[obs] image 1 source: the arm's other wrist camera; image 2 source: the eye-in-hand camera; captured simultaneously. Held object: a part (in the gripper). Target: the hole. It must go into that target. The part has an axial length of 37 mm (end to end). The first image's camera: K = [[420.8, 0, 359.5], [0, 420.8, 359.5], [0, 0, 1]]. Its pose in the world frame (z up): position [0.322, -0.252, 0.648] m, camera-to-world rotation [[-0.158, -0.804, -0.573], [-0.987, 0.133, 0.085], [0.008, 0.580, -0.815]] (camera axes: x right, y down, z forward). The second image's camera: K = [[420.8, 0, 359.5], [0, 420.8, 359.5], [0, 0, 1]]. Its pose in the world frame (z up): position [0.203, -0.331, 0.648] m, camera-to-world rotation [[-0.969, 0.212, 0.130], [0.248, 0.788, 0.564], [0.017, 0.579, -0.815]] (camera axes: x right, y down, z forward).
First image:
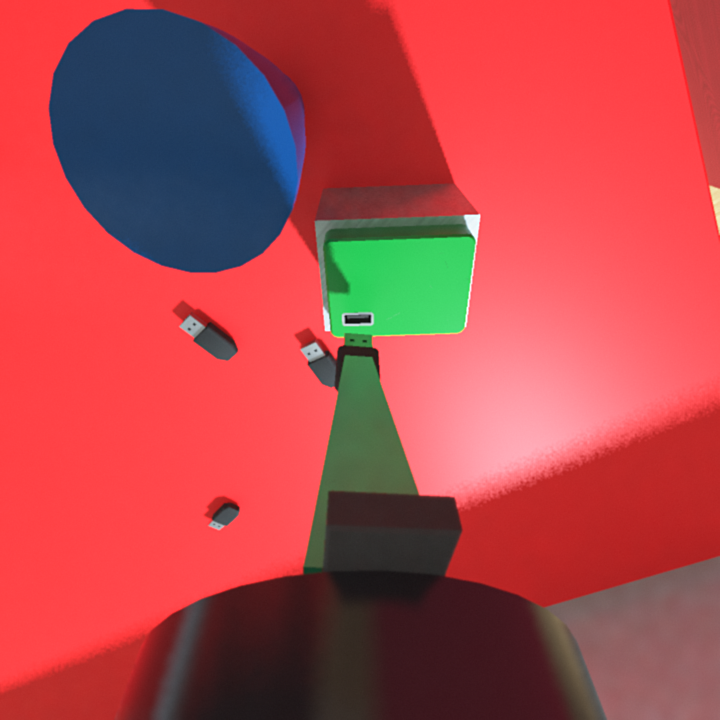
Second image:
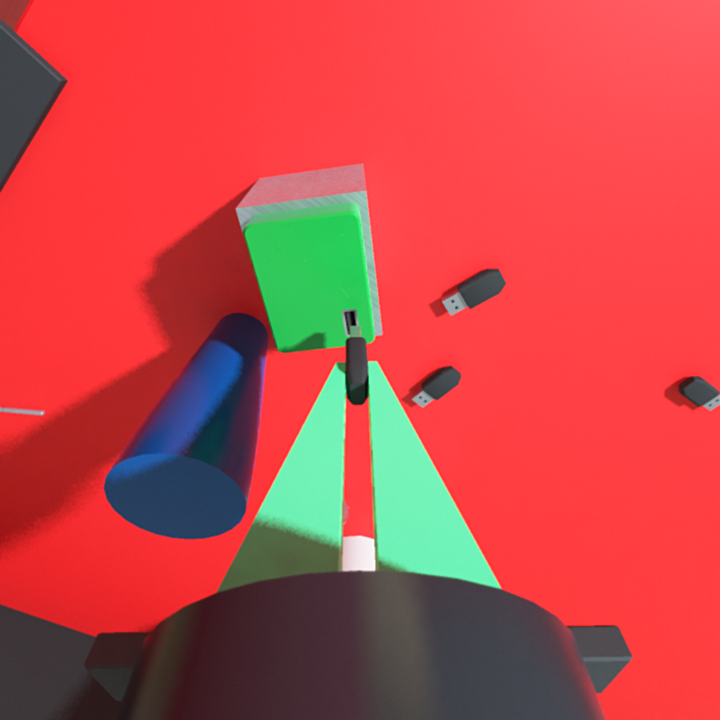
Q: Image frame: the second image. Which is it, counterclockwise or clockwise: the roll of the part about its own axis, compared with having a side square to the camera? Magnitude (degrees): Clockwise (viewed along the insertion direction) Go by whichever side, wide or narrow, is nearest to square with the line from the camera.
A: 2 degrees clockwise
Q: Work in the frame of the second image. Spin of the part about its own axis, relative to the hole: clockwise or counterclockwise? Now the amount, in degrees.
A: 7 degrees clockwise
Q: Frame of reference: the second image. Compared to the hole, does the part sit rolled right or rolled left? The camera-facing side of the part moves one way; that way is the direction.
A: right
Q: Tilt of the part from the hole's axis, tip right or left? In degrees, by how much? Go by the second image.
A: 1 degree left
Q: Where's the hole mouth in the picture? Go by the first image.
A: [357, 319]
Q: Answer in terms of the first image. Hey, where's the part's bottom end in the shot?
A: [358, 337]
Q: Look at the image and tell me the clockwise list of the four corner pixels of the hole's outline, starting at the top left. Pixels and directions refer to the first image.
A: [344, 315], [371, 314], [371, 323], [344, 324]
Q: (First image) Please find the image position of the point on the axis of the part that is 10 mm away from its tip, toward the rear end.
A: [357, 351]
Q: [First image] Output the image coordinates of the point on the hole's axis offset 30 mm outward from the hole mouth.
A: [358, 357]
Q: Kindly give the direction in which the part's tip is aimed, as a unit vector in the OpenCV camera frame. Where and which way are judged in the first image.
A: [0.00, -0.59, 0.81]
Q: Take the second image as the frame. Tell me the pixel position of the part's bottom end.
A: [355, 337]
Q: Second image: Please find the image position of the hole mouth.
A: [351, 323]
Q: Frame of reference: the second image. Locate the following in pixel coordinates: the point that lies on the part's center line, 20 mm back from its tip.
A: [356, 365]
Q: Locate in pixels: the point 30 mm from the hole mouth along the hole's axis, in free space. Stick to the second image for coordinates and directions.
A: [351, 361]
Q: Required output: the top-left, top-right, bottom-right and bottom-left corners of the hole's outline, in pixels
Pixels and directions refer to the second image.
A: [343, 311], [354, 310], [357, 333], [347, 334]
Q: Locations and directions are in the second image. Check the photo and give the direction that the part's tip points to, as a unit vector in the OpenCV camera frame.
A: [-0.03, -0.59, 0.81]
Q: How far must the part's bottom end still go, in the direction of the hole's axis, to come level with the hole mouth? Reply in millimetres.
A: 12.8 mm
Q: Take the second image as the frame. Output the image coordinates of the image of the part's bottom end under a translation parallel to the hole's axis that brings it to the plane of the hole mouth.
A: [355, 322]
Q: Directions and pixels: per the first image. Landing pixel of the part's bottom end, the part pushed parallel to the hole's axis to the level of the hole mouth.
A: [357, 322]
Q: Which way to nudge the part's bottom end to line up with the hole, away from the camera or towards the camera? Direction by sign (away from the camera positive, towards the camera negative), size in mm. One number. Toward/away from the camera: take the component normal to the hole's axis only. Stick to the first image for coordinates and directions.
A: -1.8
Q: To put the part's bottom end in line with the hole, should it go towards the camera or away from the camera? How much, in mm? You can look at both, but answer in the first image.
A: 1.8 mm towards
